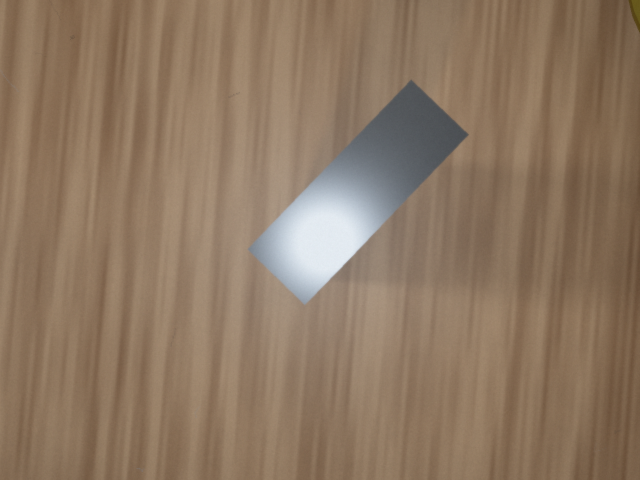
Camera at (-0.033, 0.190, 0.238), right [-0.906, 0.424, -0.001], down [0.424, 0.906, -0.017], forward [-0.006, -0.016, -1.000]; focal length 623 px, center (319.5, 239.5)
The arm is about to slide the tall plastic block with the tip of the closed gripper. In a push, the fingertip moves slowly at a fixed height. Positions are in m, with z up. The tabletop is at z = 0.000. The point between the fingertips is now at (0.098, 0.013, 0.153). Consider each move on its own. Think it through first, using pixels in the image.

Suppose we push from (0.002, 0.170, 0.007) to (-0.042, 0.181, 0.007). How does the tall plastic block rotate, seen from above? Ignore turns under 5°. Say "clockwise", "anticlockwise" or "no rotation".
Center of mass: (346, 210)
Path: (213, 241) to (334, 219)
The line of the push goes through the center of mass.
The fingertip meets that side 54° from head-on, so it slides along it, and the force ends up right of the center of mass.
That turns it counterclockwise.
Answer: anticlockwise

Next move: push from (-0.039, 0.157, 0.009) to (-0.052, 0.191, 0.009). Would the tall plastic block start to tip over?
Center of mass: (346, 210)
Path: (298, 163) to (370, 232)
The push is 0.009 m up, and the edge of the base is 0.008 m past the center of mass.
Tipping takes table friction over about 0.9, and most tables have less.
Answer: No

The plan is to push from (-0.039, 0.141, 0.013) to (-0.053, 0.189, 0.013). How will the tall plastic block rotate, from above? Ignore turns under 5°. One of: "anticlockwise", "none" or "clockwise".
Center of mass: (346, 210)
Path: (279, 122) to (371, 225)
Looking along the push, its line passes 0.006 m left of the center of mass.
Pushing on the left turns it clockwise.
Answer: clockwise

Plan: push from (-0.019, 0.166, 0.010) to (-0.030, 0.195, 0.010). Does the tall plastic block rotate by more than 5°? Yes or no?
Center of mass: (346, 210)
Path: (259, 207) to (320, 266)
Looking along the push, its line passes 0.018 m right of the center of mass.
Pushing on the right turns it counterclockwise.
Answer: Yes
